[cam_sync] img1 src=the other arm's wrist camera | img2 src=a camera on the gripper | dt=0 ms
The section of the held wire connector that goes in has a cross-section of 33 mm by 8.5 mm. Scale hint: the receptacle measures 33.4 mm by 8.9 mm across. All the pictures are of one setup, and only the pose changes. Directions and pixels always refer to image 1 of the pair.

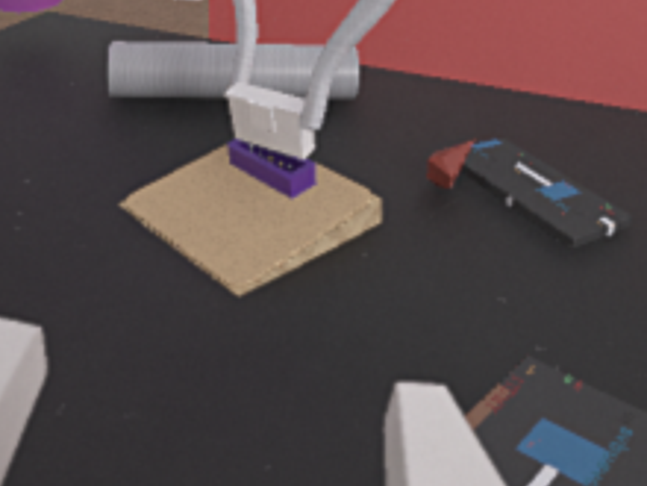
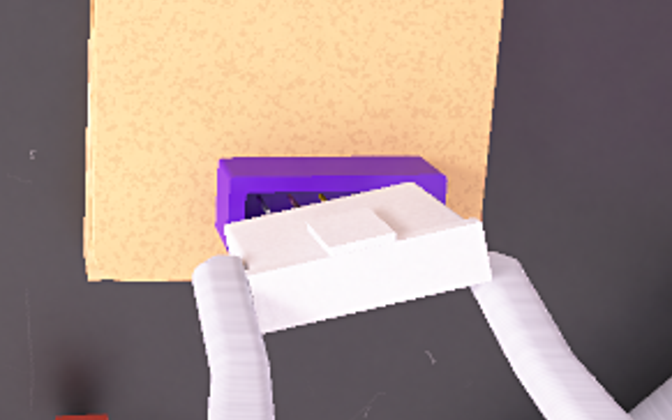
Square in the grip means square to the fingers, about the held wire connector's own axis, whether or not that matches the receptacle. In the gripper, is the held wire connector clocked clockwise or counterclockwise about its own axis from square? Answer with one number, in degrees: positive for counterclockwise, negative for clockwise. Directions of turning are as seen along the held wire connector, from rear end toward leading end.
13

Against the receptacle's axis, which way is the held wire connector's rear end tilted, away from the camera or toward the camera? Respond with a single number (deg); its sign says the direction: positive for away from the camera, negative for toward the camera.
-4

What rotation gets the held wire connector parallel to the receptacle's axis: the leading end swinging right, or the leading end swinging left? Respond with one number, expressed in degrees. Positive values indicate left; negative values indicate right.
3

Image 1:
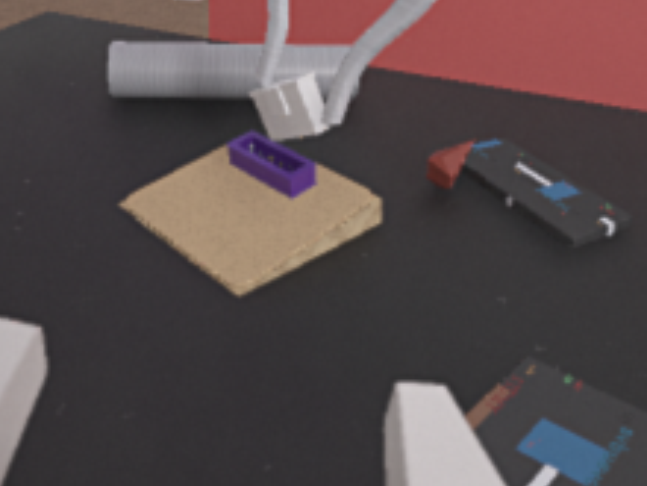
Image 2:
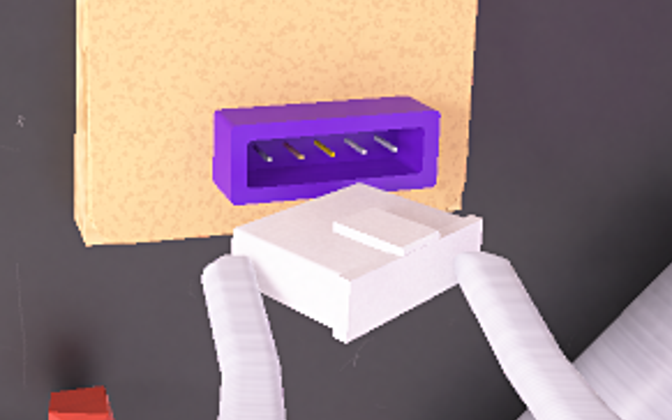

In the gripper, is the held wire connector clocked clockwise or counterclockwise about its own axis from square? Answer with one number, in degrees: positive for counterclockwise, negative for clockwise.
0

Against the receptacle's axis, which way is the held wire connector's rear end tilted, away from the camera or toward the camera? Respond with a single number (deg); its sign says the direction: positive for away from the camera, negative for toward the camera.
22

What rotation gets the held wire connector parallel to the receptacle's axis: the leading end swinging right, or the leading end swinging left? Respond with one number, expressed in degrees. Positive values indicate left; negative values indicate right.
18

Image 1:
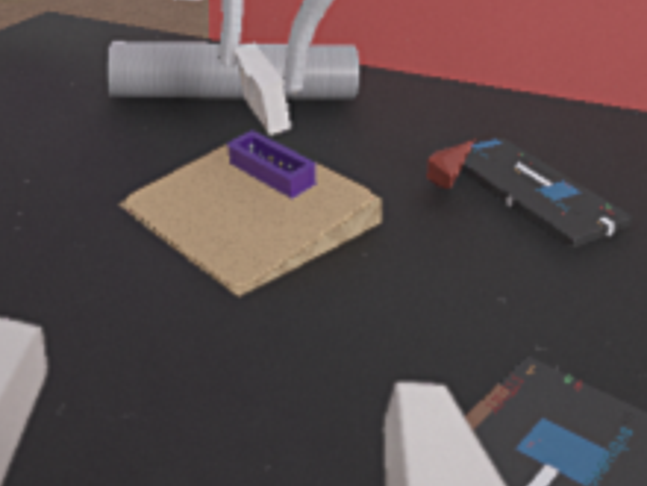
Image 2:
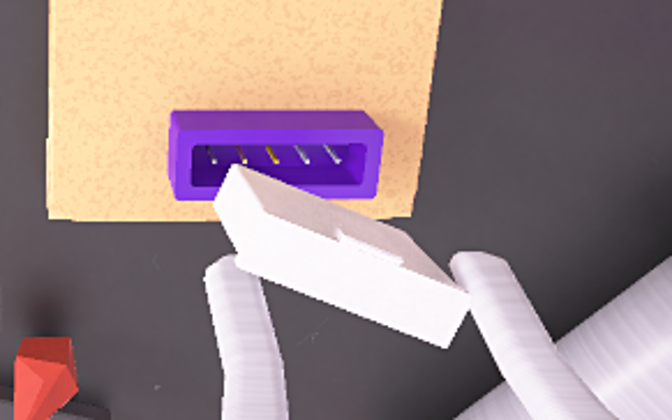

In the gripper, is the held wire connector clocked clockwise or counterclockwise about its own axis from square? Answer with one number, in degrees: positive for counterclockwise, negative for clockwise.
-23

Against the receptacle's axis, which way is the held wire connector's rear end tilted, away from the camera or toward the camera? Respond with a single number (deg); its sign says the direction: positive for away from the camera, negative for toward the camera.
-3

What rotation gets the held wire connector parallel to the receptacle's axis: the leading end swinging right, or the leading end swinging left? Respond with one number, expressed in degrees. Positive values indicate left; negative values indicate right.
5
